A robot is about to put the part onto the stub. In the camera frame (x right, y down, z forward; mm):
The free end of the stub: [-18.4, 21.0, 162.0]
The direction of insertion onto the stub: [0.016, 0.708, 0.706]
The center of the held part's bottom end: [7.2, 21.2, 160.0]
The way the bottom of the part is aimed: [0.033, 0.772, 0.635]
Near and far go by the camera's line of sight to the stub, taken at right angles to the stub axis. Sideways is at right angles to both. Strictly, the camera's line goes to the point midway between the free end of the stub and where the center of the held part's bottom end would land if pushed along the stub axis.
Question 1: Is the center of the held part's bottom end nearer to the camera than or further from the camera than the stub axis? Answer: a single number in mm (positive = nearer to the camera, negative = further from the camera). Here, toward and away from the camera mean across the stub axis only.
3.4

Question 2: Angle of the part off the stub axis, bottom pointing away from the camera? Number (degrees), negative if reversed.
-6

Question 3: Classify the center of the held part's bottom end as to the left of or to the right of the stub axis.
Right

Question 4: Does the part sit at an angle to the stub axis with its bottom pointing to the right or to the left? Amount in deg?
Right, 1°
